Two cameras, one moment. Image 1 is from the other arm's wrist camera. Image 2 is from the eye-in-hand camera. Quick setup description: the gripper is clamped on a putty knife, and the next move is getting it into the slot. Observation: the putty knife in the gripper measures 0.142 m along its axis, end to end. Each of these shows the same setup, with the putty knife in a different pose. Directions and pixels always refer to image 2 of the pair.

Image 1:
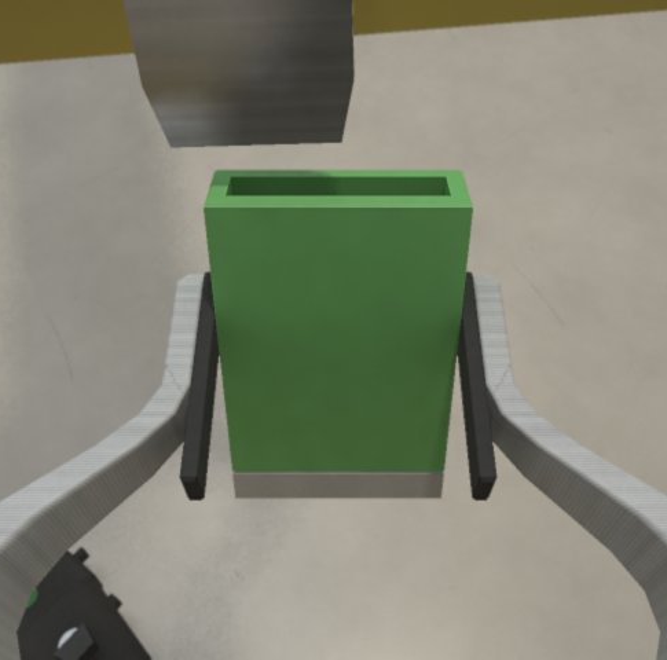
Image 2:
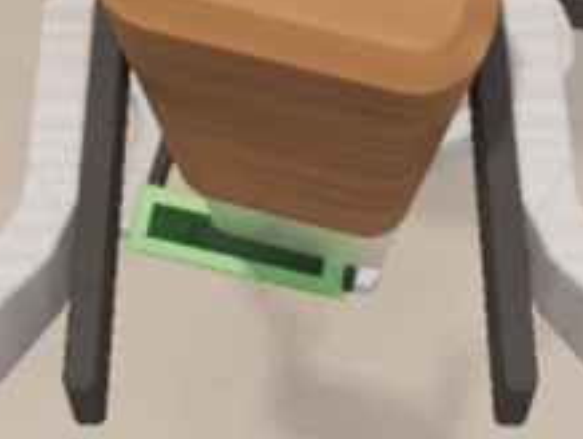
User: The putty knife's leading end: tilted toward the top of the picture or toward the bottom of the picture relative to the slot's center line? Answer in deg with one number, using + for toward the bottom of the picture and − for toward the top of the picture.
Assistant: 4

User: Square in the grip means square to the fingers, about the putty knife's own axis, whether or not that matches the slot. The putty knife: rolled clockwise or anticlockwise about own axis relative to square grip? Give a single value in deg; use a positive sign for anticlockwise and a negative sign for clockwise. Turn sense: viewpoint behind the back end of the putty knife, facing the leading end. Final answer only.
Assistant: -15
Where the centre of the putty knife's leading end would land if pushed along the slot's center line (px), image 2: [301, 249]
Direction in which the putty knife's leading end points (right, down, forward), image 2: [0.03, 0.21, 0.98]

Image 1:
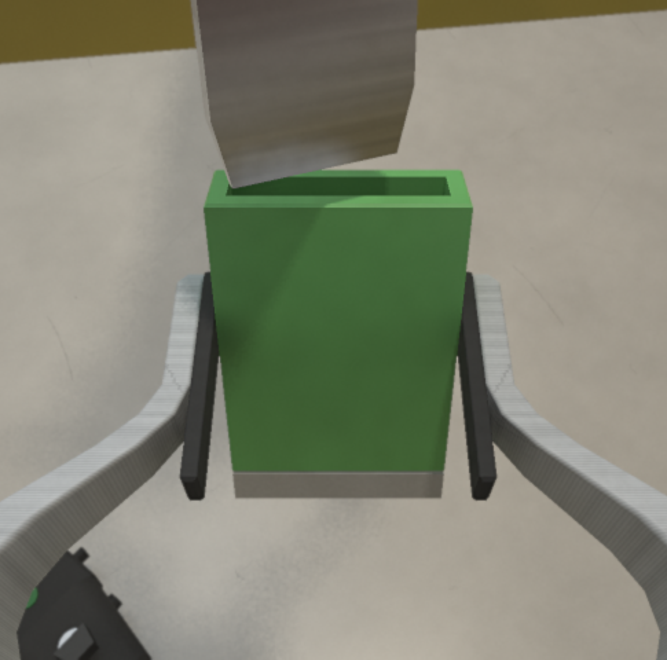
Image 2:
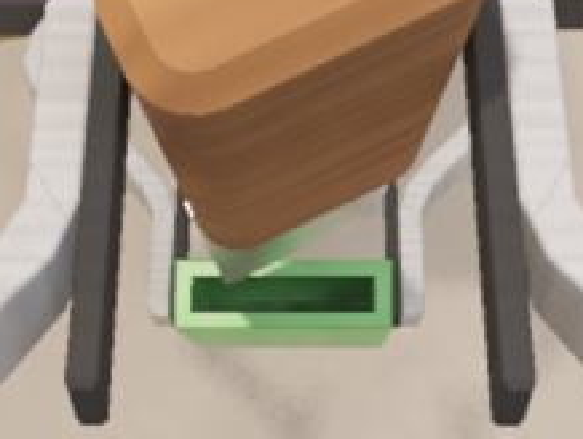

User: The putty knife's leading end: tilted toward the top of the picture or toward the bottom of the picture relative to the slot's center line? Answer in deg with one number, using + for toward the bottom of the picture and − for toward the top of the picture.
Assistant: 0

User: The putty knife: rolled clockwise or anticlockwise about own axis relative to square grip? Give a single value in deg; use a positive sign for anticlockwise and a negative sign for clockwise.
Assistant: 25
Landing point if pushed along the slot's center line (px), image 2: [299, 252]
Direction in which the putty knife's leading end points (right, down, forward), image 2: [0.03, 0.21, 0.98]

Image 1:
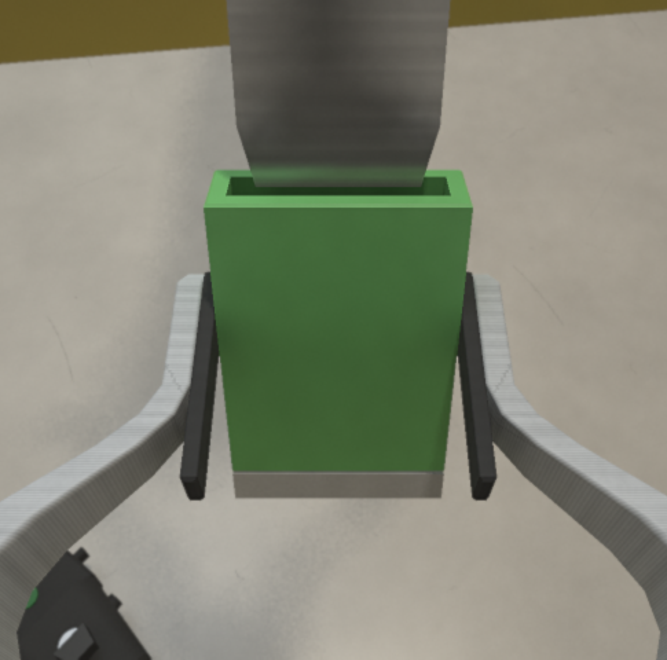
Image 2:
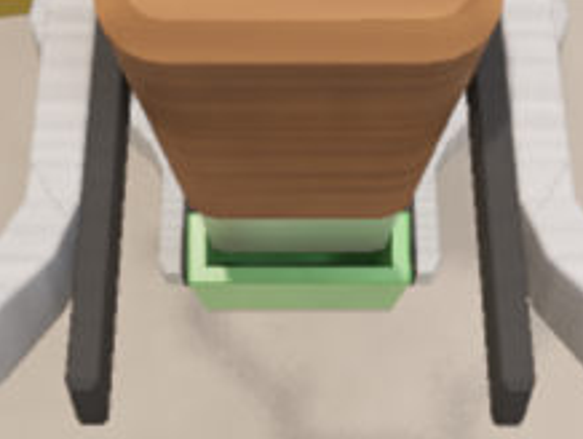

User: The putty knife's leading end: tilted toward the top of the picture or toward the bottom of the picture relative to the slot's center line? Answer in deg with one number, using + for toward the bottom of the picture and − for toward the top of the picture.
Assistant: 0

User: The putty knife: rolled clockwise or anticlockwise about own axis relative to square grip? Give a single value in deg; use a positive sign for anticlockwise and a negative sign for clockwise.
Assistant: 0
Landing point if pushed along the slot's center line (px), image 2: [298, 248]
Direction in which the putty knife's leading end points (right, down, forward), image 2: [0.03, 0.21, 0.98]

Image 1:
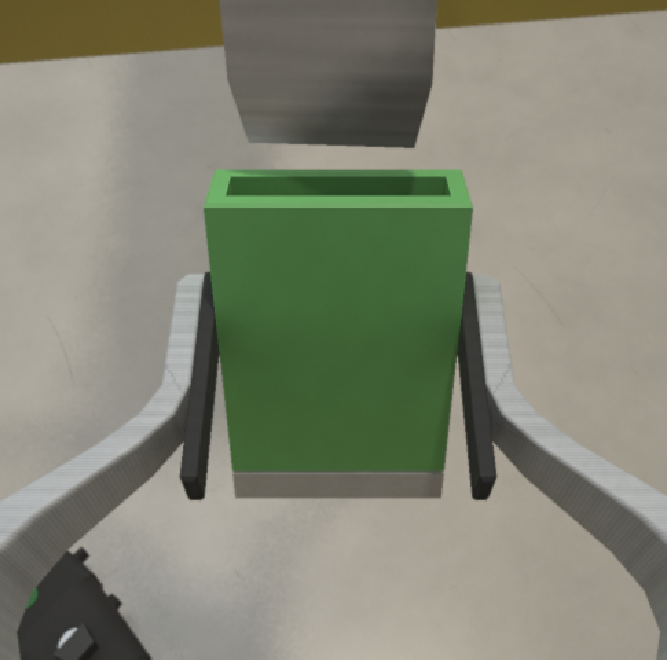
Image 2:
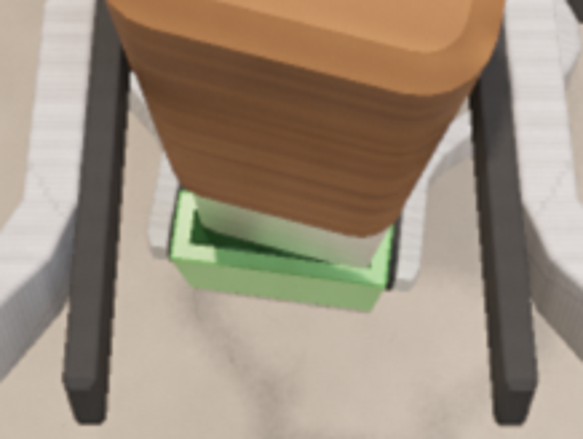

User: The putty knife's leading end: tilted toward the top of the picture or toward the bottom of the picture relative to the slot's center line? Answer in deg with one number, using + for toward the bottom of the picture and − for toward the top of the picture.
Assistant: 0

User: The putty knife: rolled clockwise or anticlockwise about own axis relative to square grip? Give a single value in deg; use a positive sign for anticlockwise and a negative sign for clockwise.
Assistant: -15
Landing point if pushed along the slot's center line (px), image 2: [286, 250]
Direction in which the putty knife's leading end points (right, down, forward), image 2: [0.01, 0.21, 0.98]

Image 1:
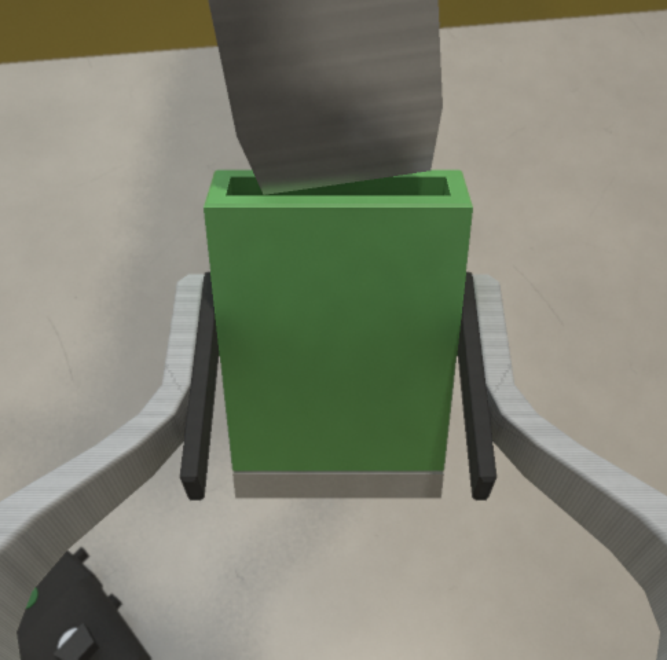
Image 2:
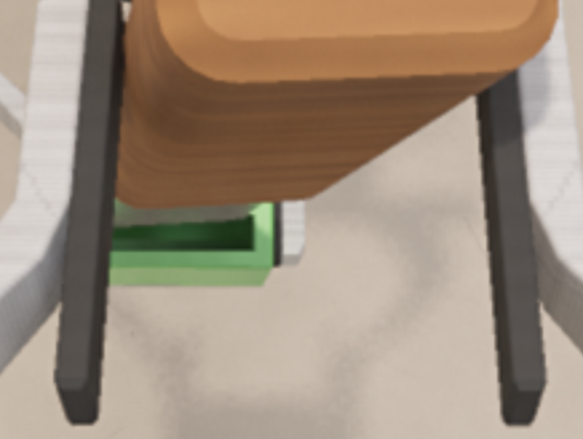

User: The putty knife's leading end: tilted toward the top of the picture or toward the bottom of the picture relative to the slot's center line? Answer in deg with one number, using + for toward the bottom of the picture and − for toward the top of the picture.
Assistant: 0

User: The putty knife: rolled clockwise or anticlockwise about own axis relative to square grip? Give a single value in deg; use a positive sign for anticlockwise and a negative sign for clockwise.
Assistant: 4
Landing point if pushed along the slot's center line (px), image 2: [155, 221]
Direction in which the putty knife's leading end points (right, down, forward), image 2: [-0.15, 0.18, 0.97]
